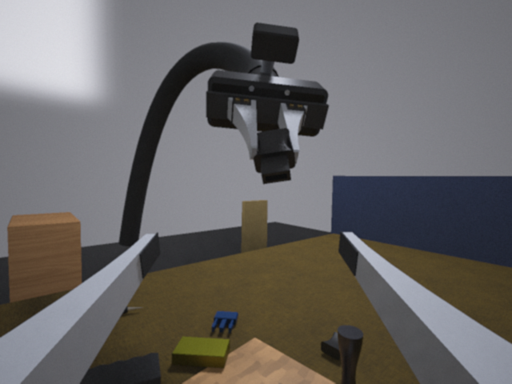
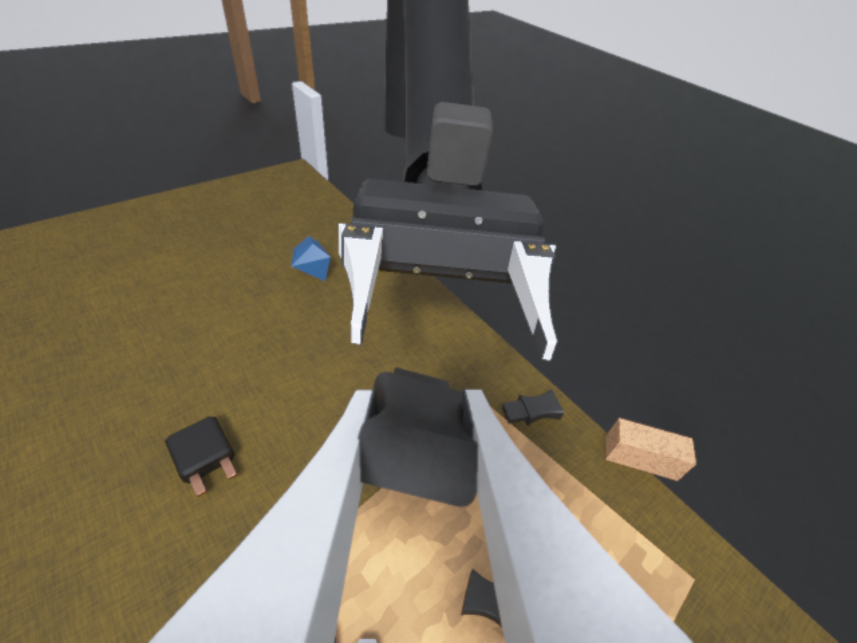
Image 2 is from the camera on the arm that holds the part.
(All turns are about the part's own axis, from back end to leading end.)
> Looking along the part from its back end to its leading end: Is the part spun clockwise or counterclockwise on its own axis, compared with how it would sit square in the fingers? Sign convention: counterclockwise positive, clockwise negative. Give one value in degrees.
-16
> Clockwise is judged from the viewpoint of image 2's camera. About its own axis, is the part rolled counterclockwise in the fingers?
no
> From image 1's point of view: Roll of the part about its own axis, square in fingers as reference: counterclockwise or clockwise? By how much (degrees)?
counterclockwise, 16°
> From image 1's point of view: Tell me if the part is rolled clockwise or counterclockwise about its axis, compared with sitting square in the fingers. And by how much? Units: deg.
counterclockwise, 16°
